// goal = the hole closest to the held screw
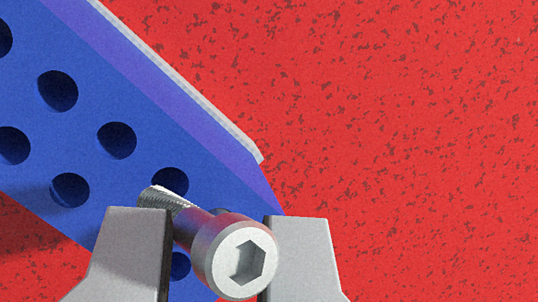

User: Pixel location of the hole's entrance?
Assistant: [169, 184]

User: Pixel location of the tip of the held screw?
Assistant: [153, 203]

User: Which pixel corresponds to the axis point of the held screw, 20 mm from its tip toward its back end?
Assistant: [189, 227]

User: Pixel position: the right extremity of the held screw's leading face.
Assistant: [170, 199]

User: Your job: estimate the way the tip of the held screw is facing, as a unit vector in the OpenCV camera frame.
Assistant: [-0.43, -0.23, 0.87]

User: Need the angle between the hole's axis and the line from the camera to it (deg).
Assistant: 25

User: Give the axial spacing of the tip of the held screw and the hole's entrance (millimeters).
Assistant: 11.5

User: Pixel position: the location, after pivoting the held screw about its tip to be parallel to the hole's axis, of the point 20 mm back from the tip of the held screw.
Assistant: [158, 253]

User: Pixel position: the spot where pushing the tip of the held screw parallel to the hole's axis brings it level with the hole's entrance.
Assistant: [151, 180]

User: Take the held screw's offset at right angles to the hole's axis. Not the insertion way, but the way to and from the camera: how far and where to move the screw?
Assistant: 1.5 mm farther from the camera

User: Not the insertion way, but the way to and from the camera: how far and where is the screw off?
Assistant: 1.5 mm too close to the camera

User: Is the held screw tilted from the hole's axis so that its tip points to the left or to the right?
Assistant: Left

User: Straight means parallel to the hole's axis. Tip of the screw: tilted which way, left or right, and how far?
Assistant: 18° to the left

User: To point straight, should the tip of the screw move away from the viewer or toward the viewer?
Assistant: toward

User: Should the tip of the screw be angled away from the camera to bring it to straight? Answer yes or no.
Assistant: no

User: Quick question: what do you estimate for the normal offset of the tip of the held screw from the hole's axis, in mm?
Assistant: 4.4
